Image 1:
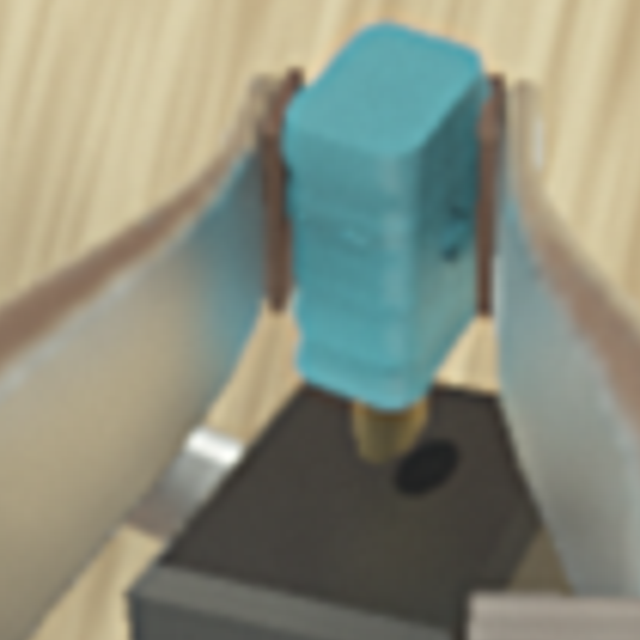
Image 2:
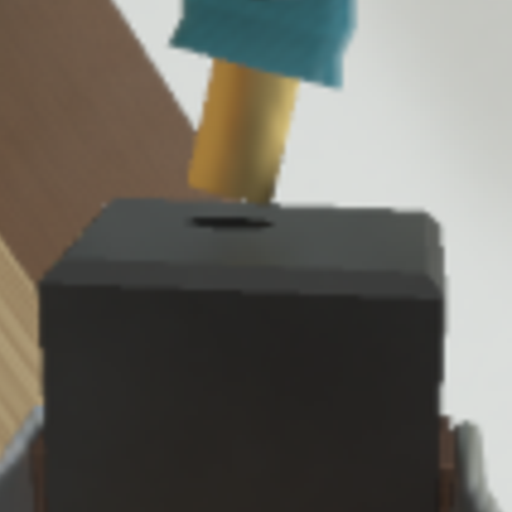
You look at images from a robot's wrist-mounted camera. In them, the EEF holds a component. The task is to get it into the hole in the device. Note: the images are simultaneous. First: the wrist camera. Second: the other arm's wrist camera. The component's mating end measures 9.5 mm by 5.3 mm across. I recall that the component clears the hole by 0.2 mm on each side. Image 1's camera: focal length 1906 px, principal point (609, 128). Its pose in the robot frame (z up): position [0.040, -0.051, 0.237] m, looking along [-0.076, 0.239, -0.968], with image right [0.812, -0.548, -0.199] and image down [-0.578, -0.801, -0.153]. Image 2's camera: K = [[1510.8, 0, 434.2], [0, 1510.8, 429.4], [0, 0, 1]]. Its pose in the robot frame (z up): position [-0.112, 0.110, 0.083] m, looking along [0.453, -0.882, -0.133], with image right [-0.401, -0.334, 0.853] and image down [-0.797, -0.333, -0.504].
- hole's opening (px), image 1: (427, 466)
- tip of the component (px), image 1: (391, 429)
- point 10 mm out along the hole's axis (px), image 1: (424, 381)
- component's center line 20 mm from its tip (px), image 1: (390, 282)
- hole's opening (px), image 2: (229, 223)
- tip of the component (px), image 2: (229, 195)
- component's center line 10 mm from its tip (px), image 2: (249, 103)
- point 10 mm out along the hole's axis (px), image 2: (229, 133)
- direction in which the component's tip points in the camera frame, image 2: [-0.24, 0.94, 0.23]
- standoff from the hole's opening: 3.9 mm
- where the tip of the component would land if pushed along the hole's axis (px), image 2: (229, 230)
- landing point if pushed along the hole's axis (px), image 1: (392, 462)
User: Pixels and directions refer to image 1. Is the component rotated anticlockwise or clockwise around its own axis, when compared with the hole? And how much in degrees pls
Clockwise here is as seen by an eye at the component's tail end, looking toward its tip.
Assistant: 5° clockwise
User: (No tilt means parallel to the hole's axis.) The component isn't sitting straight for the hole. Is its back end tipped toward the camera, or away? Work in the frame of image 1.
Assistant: Toward
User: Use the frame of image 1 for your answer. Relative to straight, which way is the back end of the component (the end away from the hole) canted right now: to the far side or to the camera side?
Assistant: Camera side
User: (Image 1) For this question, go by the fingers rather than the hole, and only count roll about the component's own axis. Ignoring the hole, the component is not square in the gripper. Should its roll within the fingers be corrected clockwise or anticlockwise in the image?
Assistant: Anticlockwise
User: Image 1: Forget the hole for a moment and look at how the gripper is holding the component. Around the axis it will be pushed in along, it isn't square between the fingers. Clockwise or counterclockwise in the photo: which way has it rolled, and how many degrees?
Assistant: clockwise, 23 degrees
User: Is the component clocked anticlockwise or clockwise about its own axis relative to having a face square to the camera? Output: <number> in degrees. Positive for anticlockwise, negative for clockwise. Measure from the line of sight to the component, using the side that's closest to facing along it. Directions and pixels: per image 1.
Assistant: -28
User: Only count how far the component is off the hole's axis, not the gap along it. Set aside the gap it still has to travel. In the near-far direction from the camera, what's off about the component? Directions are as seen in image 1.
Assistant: It's too far from the camera.
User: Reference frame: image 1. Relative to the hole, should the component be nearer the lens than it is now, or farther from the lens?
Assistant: Nearer
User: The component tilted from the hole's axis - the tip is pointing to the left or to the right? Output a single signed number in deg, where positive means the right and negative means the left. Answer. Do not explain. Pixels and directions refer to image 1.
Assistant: -1
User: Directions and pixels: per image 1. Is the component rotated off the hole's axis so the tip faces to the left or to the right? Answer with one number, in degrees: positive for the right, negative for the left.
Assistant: -1
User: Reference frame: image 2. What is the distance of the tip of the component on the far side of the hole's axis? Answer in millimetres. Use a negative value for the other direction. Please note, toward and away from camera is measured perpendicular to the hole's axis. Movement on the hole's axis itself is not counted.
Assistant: -3.5
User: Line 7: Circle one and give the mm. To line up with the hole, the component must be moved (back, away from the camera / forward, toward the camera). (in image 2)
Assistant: Back, away from the camera, 3.5 mm
